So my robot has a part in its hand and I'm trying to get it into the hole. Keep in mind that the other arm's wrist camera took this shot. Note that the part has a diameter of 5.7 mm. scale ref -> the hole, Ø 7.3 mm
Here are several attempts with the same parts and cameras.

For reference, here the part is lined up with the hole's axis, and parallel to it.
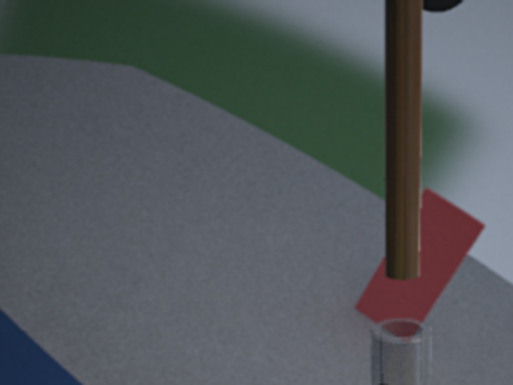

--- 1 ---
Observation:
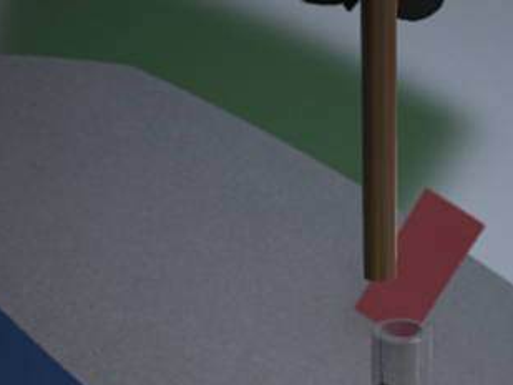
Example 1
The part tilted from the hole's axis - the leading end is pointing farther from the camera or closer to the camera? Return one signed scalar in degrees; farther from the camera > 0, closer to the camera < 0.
0
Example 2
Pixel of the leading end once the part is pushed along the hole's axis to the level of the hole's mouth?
[380, 322]

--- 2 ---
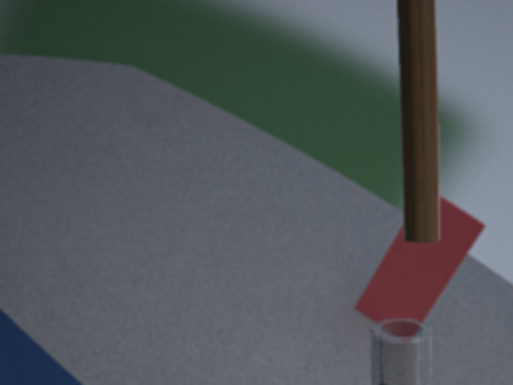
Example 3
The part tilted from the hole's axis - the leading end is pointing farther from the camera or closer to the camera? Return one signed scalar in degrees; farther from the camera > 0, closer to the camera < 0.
-1
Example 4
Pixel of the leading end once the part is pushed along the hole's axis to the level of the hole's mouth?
[419, 334]

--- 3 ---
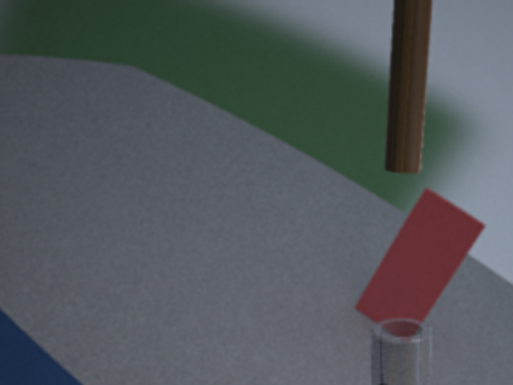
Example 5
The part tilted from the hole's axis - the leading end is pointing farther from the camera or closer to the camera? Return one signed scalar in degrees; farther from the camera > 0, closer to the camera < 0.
5
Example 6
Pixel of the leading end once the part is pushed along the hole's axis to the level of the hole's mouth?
[400, 329]

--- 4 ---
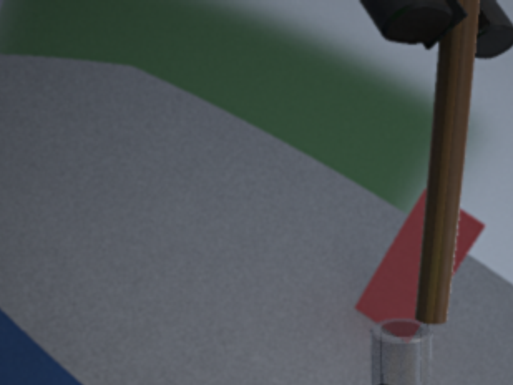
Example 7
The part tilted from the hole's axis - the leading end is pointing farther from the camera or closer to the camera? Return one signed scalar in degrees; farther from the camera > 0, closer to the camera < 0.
0
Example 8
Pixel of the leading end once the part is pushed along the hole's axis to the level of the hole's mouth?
[430, 327]

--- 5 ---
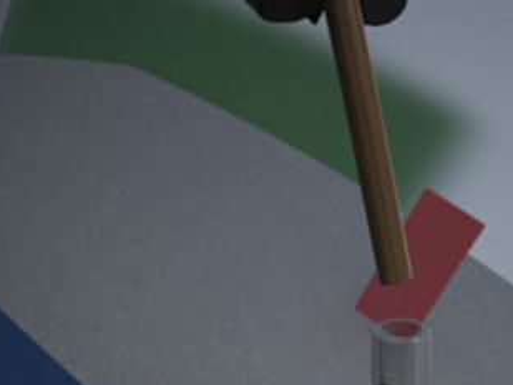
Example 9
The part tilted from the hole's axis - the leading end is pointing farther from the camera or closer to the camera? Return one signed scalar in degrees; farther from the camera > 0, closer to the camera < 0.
-4
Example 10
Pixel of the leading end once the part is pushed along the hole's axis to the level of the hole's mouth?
[395, 326]

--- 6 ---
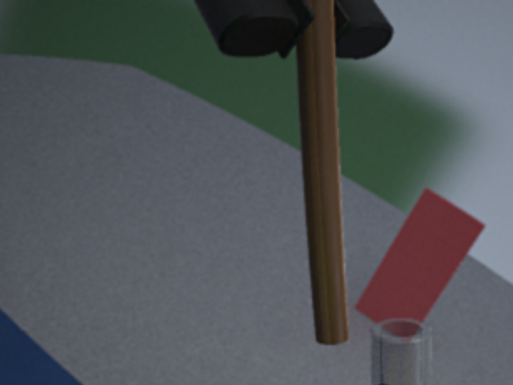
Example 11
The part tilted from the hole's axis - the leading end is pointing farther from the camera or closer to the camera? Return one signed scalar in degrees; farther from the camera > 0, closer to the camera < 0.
0
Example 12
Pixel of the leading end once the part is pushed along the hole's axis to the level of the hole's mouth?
[332, 339]

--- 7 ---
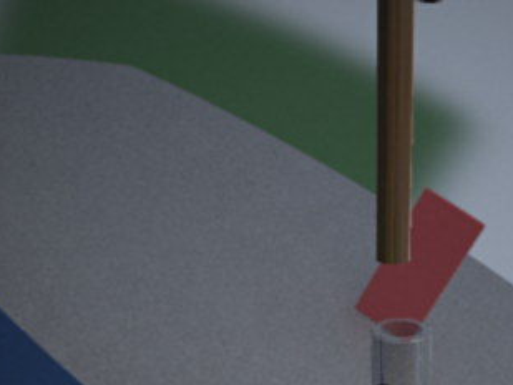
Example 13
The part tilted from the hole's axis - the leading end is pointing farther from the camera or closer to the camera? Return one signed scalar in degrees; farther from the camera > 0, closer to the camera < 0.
-1
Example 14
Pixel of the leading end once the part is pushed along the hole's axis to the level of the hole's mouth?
[392, 326]
